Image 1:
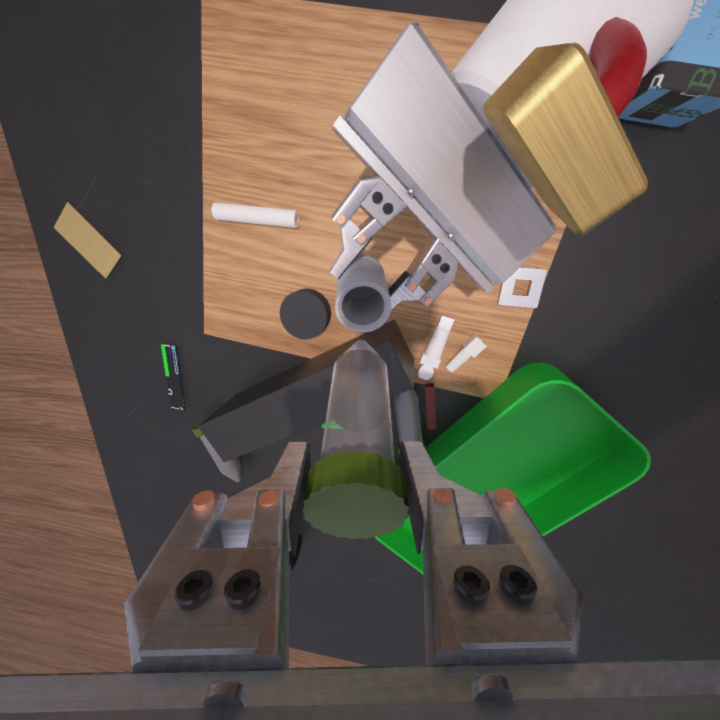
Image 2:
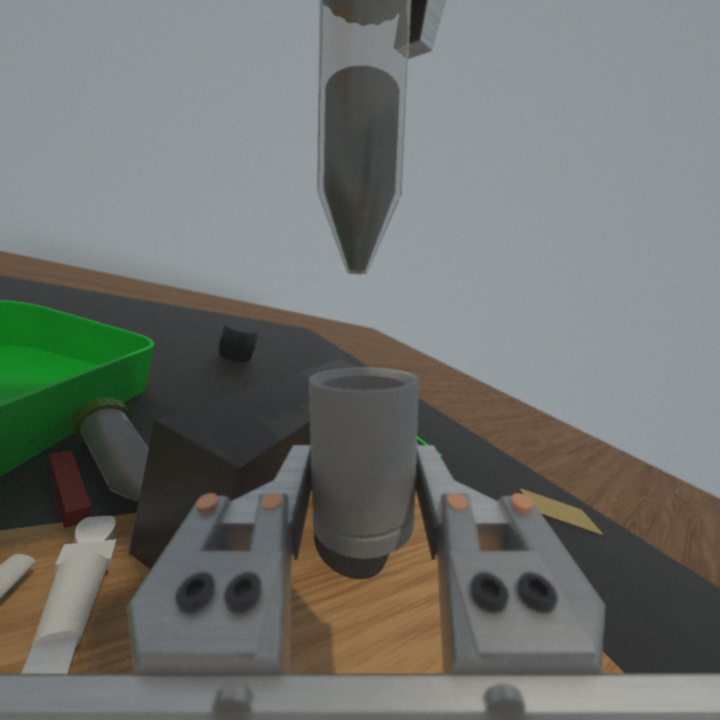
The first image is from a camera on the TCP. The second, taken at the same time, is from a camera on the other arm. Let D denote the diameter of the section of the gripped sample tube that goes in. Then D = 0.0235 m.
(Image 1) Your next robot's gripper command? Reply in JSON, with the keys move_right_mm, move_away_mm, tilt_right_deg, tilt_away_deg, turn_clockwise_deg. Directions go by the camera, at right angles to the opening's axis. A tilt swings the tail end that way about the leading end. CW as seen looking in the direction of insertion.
{"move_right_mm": 2.0, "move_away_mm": -4.7, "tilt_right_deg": 2, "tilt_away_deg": 0, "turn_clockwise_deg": 0}
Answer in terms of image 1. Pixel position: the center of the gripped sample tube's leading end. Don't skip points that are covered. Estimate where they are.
(361, 344)
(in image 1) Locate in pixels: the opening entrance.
(363, 308)
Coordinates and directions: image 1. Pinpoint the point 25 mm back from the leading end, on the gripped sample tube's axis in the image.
(360, 377)
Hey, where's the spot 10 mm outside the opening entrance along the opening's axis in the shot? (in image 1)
(363, 316)
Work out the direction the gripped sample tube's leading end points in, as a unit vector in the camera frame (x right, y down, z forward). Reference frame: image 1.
[0.02, -0.59, 0.81]
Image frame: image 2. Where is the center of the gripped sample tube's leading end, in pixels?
(357, 272)
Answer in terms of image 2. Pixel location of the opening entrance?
(363, 377)
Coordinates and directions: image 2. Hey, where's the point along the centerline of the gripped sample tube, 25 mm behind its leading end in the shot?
(359, 180)
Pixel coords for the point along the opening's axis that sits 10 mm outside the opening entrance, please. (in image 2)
(363, 343)
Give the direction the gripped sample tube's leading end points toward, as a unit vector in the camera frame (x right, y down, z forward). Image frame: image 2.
[-0.03, 0.99, 0.14]
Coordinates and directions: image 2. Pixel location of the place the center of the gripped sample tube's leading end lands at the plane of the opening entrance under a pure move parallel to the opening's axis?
(357, 374)
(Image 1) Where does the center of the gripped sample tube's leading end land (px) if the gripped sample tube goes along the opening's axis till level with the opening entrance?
(360, 315)
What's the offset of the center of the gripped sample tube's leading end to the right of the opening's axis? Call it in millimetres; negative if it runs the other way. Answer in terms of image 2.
-1.9
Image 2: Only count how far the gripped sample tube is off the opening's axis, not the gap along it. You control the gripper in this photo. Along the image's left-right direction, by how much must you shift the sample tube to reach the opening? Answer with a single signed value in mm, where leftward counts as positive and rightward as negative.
-1.9 mm
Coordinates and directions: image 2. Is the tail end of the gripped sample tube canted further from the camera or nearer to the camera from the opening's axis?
Further
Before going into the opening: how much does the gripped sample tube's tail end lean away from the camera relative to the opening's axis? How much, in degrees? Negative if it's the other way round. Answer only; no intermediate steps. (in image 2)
2
